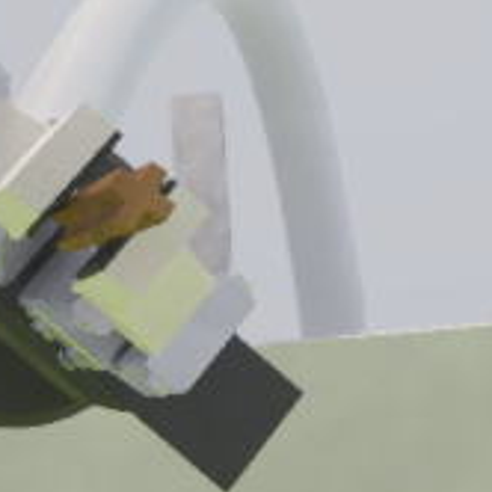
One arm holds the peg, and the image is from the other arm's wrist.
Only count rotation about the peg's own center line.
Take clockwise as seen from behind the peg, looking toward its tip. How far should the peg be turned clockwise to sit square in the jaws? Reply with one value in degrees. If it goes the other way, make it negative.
-9
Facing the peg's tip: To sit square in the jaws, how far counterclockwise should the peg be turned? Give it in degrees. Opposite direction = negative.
-9
